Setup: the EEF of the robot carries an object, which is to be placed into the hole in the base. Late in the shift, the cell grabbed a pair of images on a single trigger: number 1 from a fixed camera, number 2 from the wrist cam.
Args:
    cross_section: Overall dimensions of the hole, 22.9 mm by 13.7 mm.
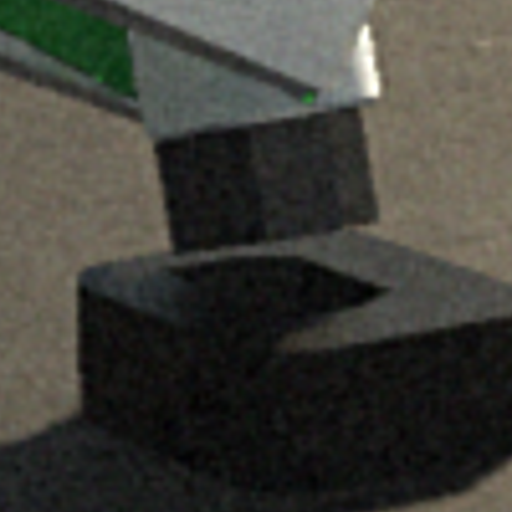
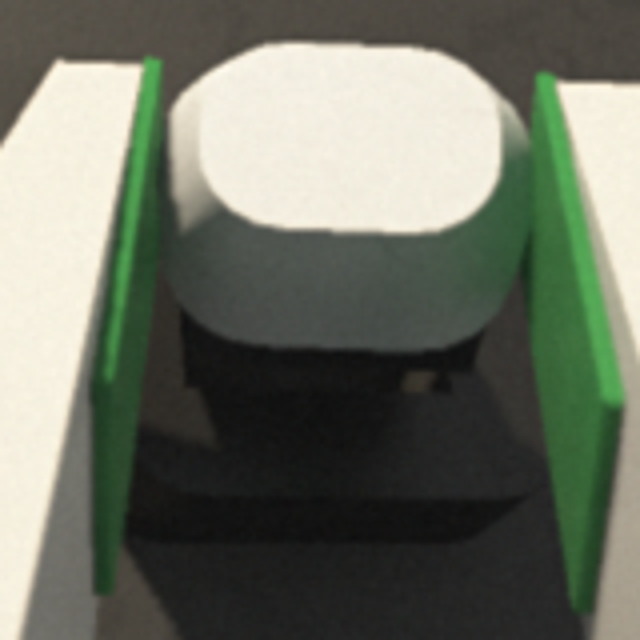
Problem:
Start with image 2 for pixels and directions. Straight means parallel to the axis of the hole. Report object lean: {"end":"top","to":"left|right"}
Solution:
{"end":"top","to":"left"}

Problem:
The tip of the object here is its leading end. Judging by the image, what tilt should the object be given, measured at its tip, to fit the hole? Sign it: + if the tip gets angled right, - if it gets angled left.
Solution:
-16°

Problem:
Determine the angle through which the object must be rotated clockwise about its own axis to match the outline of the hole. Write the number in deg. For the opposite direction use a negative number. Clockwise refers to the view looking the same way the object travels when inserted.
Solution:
-7

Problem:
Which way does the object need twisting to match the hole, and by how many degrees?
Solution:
Counterclockwise, 7°
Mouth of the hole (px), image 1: (283, 283)
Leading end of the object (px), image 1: (282, 238)
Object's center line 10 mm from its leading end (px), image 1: (264, 132)
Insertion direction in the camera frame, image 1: [0.02, 0.99, 0.13]
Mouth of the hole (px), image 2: (313, 311)
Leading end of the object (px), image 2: (332, 292)
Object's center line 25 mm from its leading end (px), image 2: (348, 155)
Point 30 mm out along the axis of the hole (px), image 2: (444, 146)
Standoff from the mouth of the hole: 4.4 mm
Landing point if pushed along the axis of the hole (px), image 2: (316, 313)
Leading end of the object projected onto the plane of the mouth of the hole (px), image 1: (283, 284)
